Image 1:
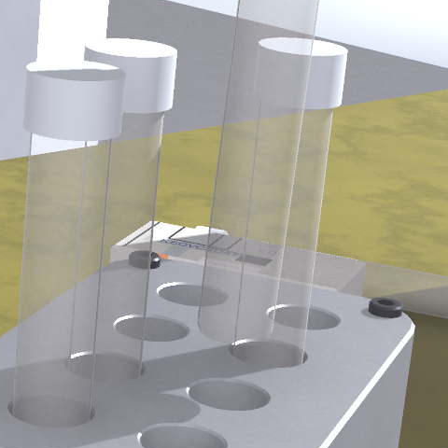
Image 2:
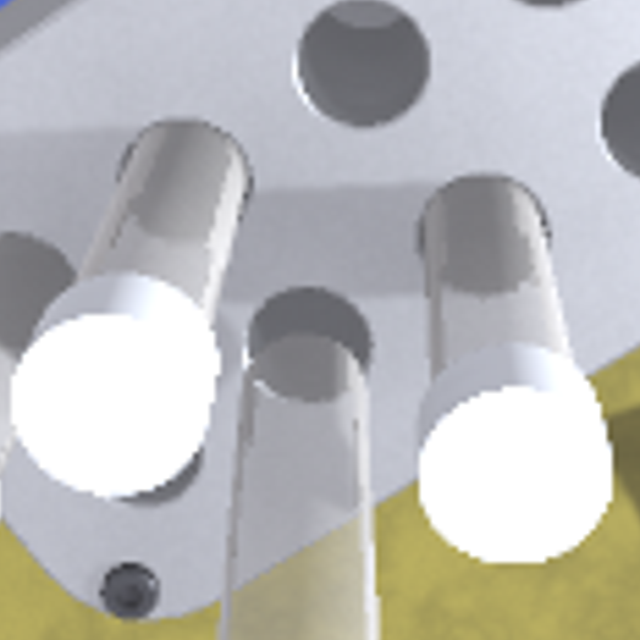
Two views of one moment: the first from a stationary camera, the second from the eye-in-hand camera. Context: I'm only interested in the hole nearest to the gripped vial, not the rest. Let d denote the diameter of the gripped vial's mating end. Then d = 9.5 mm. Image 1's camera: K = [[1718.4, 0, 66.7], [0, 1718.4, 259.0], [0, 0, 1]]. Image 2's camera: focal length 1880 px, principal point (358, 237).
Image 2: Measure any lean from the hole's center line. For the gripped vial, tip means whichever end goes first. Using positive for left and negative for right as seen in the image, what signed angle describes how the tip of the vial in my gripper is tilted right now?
2°
